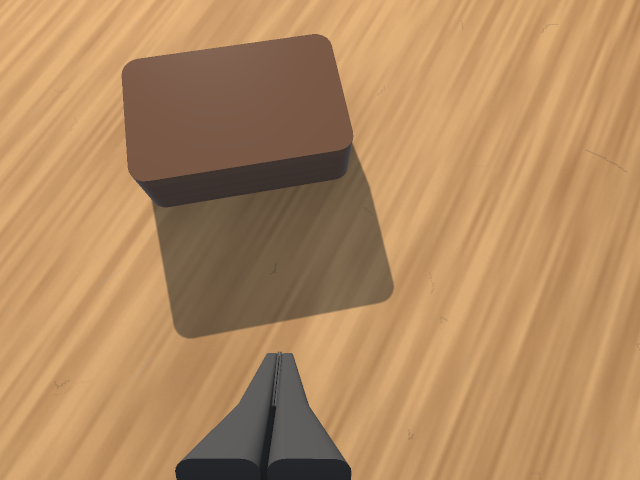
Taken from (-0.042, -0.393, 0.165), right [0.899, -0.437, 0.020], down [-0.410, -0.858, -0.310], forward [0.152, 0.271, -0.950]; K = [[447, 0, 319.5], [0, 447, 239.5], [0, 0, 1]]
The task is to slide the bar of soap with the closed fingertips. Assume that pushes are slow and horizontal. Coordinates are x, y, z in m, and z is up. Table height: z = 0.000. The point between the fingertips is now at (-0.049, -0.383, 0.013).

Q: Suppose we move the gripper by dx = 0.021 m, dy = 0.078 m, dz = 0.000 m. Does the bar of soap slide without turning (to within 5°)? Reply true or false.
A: true

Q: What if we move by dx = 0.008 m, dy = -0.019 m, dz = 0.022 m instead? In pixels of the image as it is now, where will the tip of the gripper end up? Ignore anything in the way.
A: (332, 416)

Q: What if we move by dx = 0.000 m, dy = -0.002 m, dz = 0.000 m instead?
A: (282, 375)

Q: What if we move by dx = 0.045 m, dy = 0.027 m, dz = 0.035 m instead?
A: (377, 204)
